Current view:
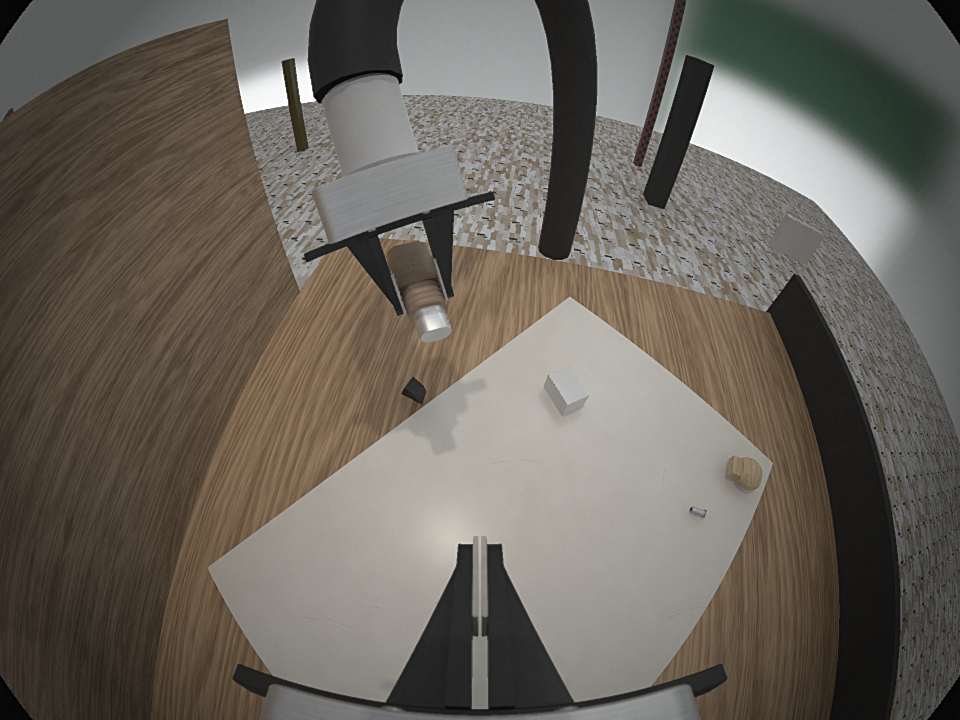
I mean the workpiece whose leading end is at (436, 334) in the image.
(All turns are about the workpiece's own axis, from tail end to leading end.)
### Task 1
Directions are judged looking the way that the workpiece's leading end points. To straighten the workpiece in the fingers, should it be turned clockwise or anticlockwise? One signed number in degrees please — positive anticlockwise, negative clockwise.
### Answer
-9
